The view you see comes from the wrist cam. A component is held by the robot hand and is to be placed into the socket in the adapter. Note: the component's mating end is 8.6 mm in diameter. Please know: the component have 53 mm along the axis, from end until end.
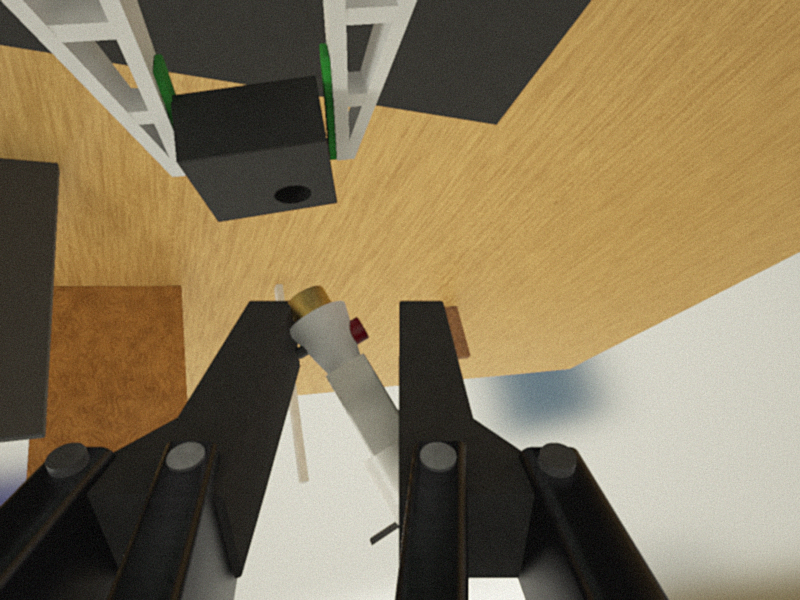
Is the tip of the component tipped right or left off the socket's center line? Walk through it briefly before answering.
Tip at (304, 296)
30 mm back along its center line: (379, 423)
If it were straight, that would be at (327, 444)
The difference has a component of 54.6 px right
At about 5.21 px/mm, that's 54.6 / 5.21 = 10.5 mm
Its back end leans asin(10.5 / 30) = 20° that way, so its tip points left
=> Left
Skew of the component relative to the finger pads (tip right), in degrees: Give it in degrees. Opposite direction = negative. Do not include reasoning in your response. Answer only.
-32
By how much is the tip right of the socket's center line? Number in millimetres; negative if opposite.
-0.9
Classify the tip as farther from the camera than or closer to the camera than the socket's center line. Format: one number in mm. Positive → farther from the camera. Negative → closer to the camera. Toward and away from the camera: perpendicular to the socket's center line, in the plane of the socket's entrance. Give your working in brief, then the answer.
Tip at (304, 296), socket at (293, 194)
Gap along the axis ≈ 28.2 mm
Pushed straight in, it lands at (286, 176)
Its miss has a component of 19.0 px closer to the camera
Scale that way ≈ 2.21 px/mm
Offset = 19.0 / 2.21 = 8.6 mm
=> -8.6
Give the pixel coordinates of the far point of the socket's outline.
(294, 203)
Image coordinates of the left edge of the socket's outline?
(274, 196)
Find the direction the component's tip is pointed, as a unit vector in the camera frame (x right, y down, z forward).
[-0.52, -0.82, 0.21]
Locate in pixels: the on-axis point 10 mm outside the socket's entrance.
(299, 233)
